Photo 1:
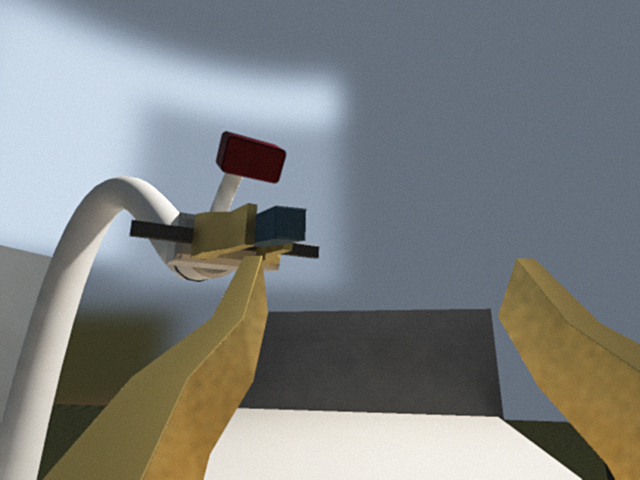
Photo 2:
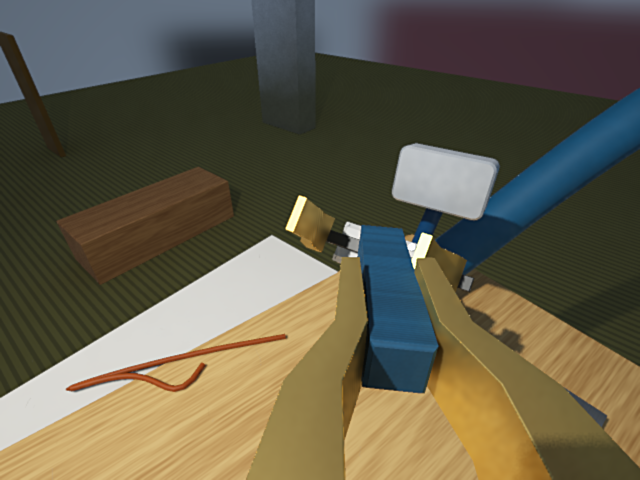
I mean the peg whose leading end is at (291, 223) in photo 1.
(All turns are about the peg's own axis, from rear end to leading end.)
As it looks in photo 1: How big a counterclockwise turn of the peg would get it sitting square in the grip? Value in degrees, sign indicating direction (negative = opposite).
-4

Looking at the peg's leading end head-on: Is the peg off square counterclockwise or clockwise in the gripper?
Counterclockwise
